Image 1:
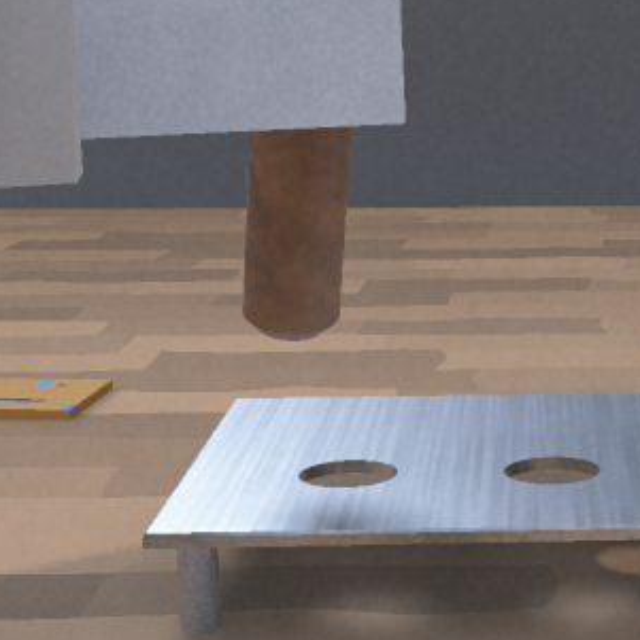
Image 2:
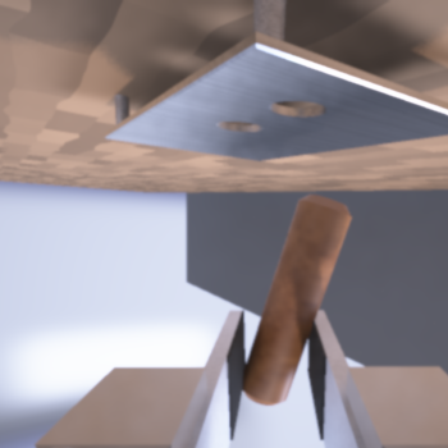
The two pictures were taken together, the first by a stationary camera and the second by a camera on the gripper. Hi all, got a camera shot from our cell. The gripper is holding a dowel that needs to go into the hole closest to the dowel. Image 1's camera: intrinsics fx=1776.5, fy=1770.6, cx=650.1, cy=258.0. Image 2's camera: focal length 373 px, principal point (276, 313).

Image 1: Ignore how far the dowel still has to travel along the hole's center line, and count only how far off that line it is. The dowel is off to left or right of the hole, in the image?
Left
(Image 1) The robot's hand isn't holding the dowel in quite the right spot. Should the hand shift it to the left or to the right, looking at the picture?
It should shift it to the right.
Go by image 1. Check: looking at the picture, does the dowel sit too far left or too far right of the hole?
Too far left
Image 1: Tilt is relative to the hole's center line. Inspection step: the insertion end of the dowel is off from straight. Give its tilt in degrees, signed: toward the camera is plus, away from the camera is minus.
-14°
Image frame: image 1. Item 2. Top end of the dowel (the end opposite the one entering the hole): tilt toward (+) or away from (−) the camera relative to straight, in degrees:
14°
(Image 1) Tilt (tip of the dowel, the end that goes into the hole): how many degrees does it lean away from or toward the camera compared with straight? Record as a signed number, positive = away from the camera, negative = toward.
14°
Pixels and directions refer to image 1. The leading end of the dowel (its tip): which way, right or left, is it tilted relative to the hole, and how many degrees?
Left, 4°
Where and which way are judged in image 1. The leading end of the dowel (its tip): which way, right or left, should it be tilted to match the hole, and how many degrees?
Right, 4°
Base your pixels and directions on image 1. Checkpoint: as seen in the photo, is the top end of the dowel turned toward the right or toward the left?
right
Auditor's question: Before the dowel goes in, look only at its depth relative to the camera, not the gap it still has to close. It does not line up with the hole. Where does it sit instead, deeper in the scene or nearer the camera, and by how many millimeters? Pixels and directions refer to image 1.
Deeper in the scene, 5.5 mm
